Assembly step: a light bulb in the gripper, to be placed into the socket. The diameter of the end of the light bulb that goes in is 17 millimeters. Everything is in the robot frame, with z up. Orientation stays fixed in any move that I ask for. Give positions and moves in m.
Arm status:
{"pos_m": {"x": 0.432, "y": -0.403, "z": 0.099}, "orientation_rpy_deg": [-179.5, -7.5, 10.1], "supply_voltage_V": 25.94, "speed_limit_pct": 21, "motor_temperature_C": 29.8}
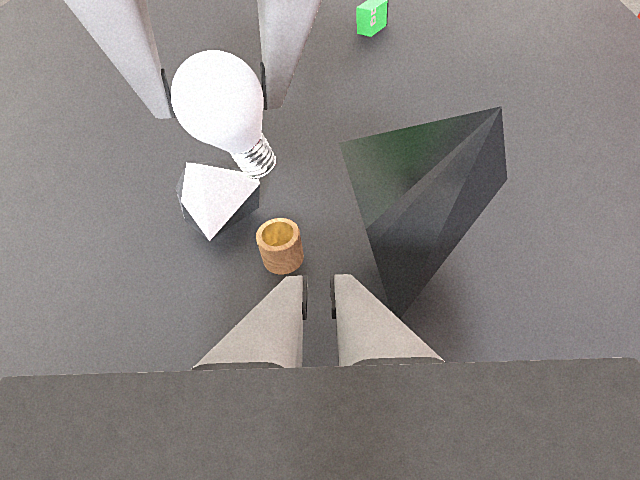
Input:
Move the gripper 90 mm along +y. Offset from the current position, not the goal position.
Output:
{"x": 0.000, "y": 0.090, "z": 0.000}
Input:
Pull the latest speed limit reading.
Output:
21%
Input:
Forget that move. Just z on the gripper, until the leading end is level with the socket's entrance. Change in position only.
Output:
{"x": 0.000, "y": 0.000, "z": -0.046}
